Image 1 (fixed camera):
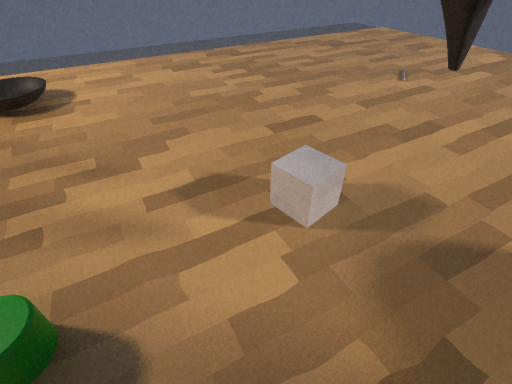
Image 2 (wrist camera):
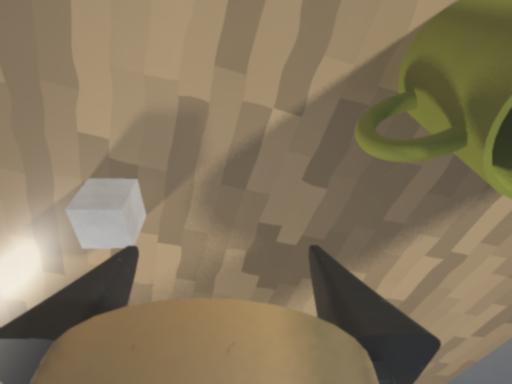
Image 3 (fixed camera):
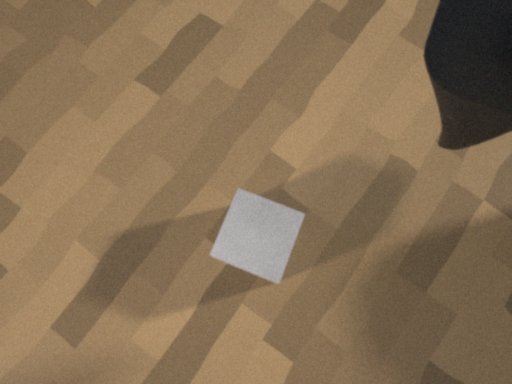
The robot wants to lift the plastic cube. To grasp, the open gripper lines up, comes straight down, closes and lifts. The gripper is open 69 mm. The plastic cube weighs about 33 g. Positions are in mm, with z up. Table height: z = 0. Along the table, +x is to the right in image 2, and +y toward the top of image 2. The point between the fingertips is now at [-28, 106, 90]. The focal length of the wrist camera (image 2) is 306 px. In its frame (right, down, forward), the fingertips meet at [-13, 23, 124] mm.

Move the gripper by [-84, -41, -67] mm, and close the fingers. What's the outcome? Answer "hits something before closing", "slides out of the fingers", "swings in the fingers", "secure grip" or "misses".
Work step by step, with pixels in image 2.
Open fingertips: [53, 220] and [159, 220]
Their height above the table: 23 mm
Way in: clear.
The fingers overlap it by 10 mm from their tips.
Width at the pads: 32 mm
Once gripped, the pads press on it head-on.
Weight: about 33 g
Center of mass: [110, 212], 1 mm horizontally from the middle of where it's gripped
The pads can hold that.
Answer: secure grip

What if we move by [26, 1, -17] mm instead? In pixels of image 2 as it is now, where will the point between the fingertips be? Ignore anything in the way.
[284, 219]

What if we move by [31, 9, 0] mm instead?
[302, 232]
